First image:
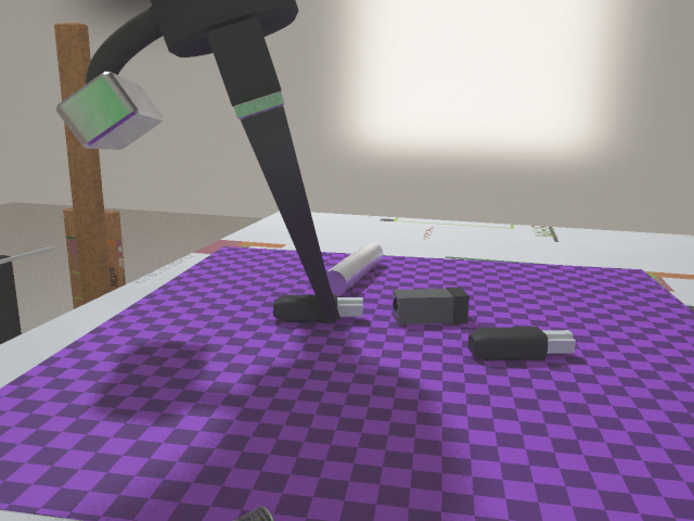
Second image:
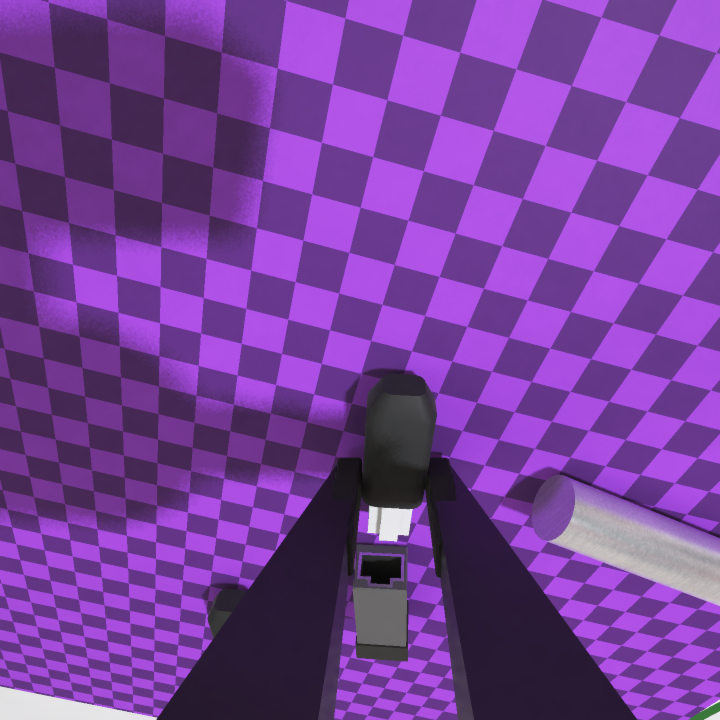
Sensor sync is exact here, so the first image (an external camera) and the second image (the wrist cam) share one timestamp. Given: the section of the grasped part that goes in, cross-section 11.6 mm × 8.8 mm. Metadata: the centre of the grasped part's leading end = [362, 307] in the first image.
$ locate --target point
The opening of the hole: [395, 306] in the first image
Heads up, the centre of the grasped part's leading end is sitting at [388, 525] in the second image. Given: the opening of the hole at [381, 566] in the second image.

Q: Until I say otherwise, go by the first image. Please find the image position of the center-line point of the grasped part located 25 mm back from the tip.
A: [319, 308]
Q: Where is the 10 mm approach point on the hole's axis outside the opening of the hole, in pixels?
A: [378, 307]
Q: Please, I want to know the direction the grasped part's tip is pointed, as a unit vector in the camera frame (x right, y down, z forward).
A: [1.00, 0.00, 0.04]
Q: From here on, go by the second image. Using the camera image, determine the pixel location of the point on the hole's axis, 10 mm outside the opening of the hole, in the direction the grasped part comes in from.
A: [380, 546]
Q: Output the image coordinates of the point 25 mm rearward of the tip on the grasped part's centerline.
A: [394, 463]
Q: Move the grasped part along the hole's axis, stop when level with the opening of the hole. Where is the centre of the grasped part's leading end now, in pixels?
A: [388, 563]
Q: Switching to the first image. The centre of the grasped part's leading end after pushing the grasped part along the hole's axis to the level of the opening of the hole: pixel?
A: [394, 307]
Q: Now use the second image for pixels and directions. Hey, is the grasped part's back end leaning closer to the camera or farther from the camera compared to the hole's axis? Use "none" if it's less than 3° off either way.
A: none
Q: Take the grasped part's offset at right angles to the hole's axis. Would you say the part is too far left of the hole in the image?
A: No
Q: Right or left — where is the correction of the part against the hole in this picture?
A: Left
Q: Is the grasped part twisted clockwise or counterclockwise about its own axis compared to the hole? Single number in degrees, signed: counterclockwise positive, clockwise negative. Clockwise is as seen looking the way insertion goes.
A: 2
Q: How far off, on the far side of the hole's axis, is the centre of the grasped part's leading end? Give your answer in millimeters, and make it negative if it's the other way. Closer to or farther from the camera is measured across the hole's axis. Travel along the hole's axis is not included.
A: 1
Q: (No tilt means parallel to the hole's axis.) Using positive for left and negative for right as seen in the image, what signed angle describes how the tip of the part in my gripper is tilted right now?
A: 5°
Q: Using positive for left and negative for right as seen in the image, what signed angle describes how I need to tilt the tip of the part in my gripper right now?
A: -5°
